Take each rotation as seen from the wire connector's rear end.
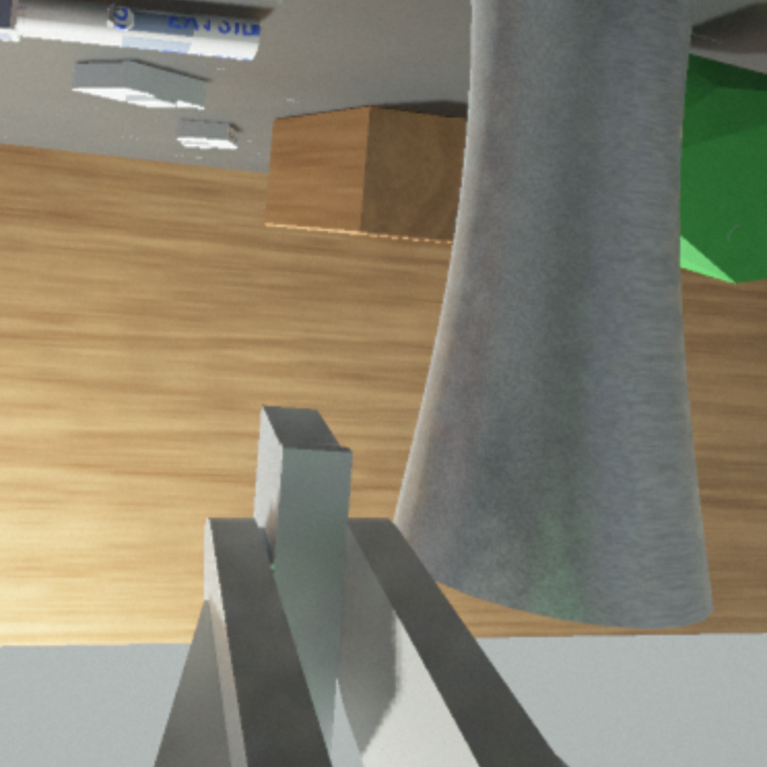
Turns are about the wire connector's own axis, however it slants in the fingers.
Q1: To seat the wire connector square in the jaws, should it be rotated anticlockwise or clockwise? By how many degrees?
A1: Anticlockwise, 4°

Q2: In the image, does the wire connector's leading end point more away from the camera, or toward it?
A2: Away
